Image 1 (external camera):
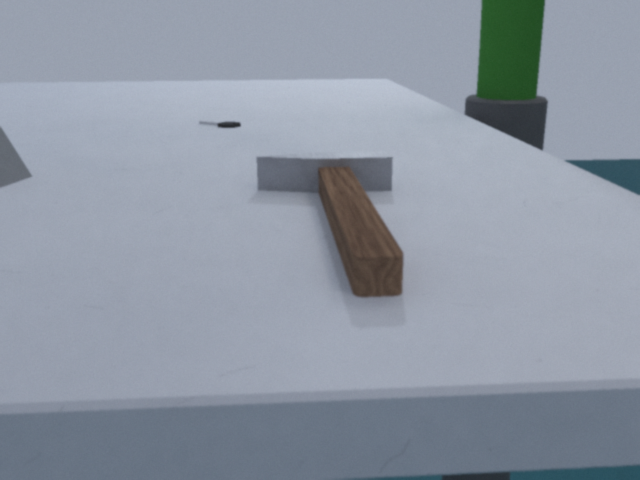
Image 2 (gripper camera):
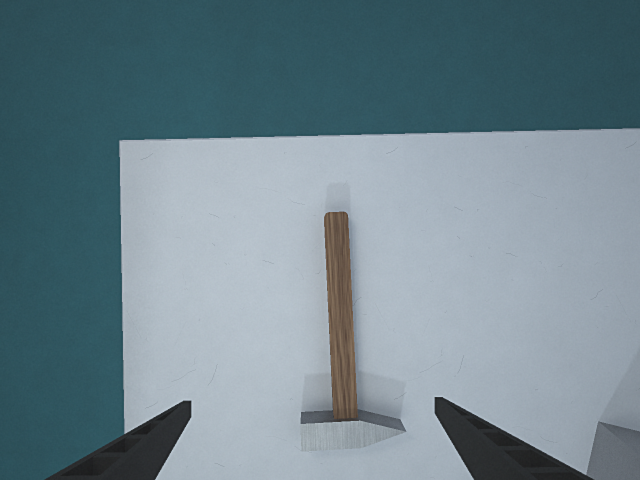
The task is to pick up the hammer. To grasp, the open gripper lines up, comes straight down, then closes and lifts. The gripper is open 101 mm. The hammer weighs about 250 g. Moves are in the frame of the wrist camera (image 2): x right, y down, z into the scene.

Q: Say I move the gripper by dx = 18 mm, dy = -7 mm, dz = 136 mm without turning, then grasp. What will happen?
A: The fingers miss it, and close on air.

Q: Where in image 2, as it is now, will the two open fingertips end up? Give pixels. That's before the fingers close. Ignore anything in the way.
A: (274, 319) and (403, 318)

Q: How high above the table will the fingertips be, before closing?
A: 20 mm
